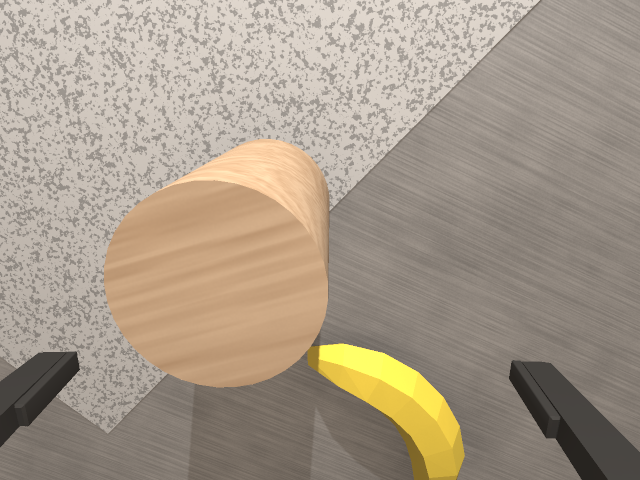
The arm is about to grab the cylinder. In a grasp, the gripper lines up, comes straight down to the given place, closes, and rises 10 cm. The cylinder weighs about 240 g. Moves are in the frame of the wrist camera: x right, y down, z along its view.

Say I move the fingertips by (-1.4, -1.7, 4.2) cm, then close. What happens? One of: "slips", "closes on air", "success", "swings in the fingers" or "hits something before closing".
success

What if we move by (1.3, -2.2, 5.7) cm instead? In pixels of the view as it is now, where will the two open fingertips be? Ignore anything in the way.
(194, 261) and (481, 265)

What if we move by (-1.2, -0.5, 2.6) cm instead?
(85, 321) and (434, 327)

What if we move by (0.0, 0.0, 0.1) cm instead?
(81, 358) and (507, 367)
